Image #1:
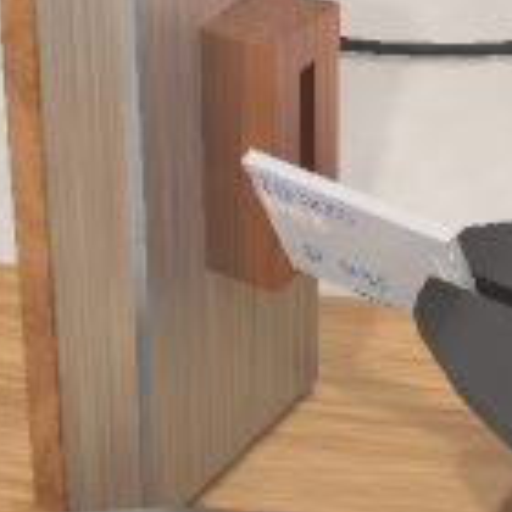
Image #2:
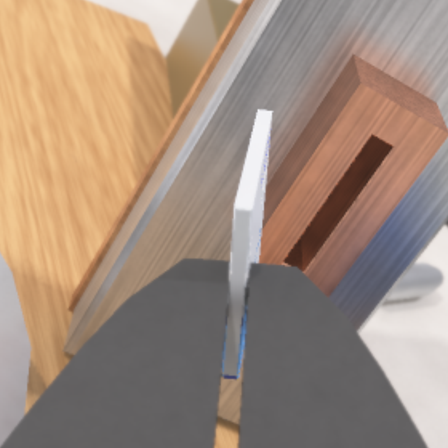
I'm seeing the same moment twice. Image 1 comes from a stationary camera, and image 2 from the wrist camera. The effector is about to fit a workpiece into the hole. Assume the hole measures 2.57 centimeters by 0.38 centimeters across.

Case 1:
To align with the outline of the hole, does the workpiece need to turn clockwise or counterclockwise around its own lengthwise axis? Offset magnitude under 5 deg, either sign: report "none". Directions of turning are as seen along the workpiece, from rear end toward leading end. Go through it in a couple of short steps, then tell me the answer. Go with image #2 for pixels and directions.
Across its leading end, its midline runs from (251, 185) to (265, 186)
Matched to the hole, that would run from (252, 182) to (264, 189)
So it's rolled about 26° counterclockwise
Final answer: Clockwise
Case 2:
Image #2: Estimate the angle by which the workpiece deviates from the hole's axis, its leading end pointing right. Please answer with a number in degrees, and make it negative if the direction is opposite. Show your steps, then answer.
Leading end at (258, 185)
30 mm back along its center line: (237, 289)
If it were straight, that would be at (259, 301)
The difference has a component of 20.1 px left
At about 8.25 px/mm, that's 20.1 / 8.25 = 2.4 mm
Its rear end leans asin(2.4 / 30) = 5° that way, so its leading end points right
Final answer: +5
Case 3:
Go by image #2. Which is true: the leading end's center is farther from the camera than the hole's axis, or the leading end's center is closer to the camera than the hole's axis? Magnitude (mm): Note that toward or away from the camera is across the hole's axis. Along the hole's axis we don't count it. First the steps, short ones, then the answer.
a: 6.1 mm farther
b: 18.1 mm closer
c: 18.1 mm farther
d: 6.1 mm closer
Image #2: leading end at (258, 185), hole at (336, 207)
Image #1: leading end at (271, 208), hole at (308, 150)
Let g be the gap along the axis, d the offset away from image #2's camera, and s the offset to the right in image #2
s ≈ -11.5 mm
In image #2 it looks -4.9 mm out along the axis: 0.49 g + 0.87 d + 0.07 s = -4.9
In image #1 it looks -2.2 mm out along the axis: 0.89 g + 0.43 d + 0.15 s = -2.2
Solving: g = 2.4 mm, d = -6.1 mm
Final answer: d
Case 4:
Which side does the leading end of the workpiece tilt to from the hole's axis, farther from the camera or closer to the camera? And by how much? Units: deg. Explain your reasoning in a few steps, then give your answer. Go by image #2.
Leading end at (258, 185)
30 mm back along its center line: (237, 289)
If it were straight, that would be at (259, 301)
The difference has a component of 13.0 px closer to the camera
At about 6.83 px/mm, that's 13.0 / 6.83 = 1.9 mm
Its rear end leans asin(1.9 / 30) = 4° that way, so its leading end points farther from the camera
Final answer: Farther, 4 deg
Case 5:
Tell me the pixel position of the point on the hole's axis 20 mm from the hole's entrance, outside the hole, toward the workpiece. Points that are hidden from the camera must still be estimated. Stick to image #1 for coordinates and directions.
(436, 191)
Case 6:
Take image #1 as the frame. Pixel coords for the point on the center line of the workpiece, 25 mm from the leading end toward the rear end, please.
(426, 272)
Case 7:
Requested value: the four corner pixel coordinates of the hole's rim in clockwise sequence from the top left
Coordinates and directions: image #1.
(300, 72), (315, 61), (315, 223), (300, 236)
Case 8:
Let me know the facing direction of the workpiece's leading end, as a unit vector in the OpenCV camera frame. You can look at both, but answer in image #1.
[-0.80, -0.31, 0.51]
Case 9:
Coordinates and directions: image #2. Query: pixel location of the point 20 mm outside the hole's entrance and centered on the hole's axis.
(347, 279)
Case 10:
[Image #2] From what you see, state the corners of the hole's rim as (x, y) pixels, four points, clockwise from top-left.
(372, 135), (393, 147), (303, 272), (283, 262)
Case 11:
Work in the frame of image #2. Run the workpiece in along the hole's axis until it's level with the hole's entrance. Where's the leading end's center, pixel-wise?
(258, 178)
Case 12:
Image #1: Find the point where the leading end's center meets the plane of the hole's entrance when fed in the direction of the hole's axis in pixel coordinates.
(256, 203)
